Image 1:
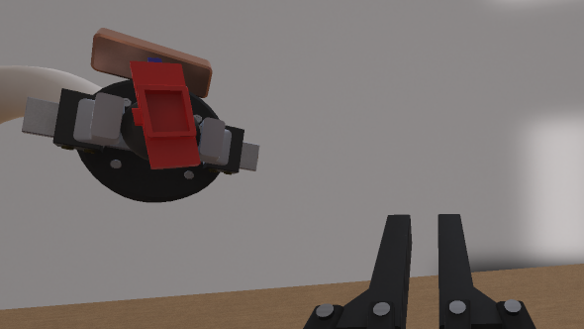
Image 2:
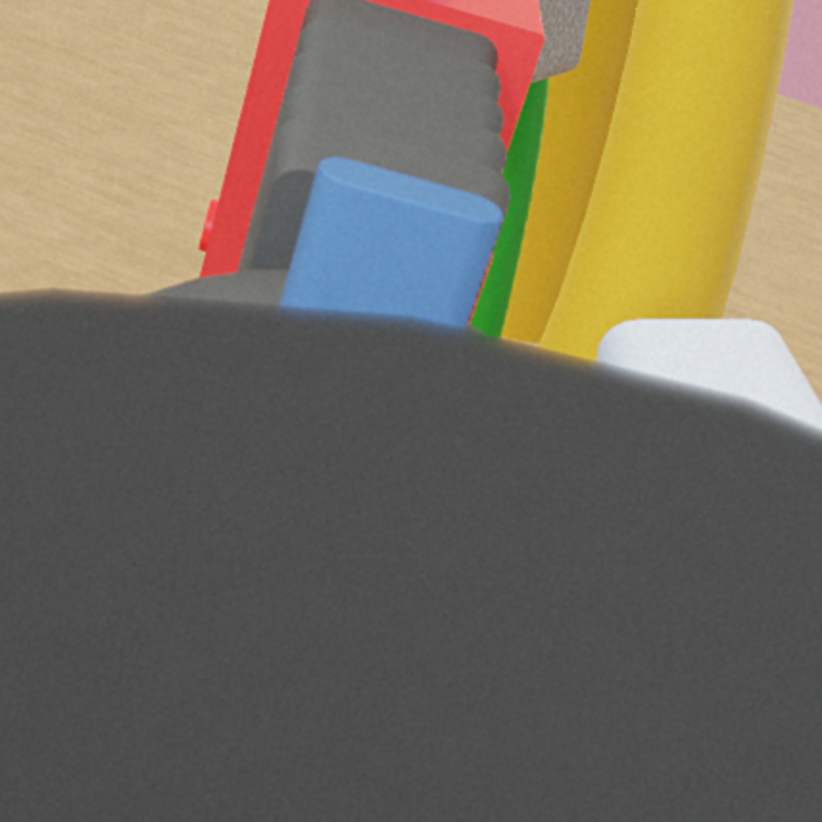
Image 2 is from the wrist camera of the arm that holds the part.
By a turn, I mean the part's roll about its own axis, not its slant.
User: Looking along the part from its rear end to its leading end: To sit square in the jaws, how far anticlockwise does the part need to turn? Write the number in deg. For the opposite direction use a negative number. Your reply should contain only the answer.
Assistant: 16

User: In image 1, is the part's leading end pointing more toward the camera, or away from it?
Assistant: Toward

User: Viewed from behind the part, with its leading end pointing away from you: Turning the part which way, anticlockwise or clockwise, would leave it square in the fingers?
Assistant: Anticlockwise

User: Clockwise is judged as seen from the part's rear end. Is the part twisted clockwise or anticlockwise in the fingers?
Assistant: Clockwise
